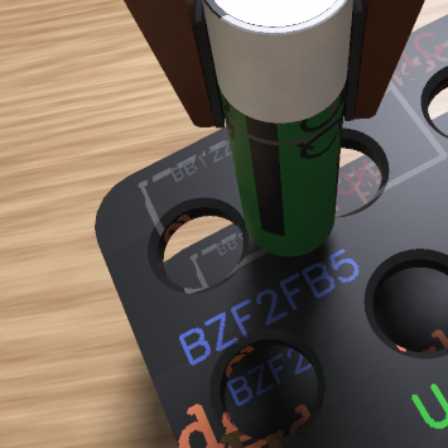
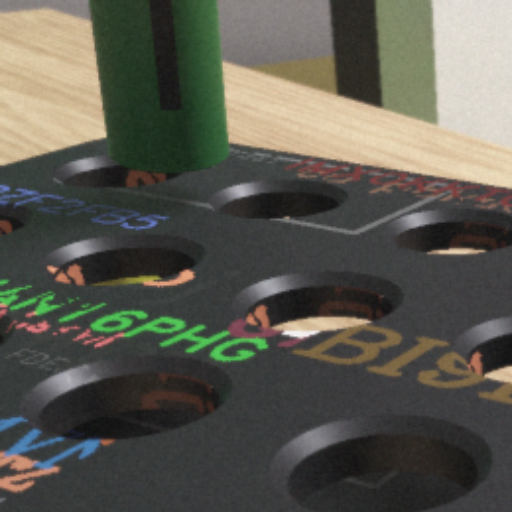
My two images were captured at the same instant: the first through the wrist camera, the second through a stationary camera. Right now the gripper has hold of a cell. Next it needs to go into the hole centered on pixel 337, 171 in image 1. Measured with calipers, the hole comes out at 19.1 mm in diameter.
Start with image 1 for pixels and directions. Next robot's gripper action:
Tilt the cell's top 7° left, pivoting on its tip. Shift the cell 12 mm right and 11 mm farther from the camera. Then push it straight in.
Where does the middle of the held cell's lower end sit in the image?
(289, 215)
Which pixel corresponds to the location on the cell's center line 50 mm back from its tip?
(281, 55)
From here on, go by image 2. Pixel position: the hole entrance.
(278, 198)
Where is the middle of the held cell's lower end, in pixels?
(169, 153)
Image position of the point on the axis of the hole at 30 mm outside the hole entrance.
(257, 5)
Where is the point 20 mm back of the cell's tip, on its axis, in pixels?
(156, 26)
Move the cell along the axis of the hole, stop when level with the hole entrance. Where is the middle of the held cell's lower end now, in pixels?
(176, 197)
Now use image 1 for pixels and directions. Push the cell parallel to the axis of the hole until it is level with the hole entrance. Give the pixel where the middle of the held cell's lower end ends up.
(294, 229)
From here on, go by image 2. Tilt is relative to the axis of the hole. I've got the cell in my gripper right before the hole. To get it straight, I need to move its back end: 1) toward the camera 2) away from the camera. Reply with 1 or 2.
2
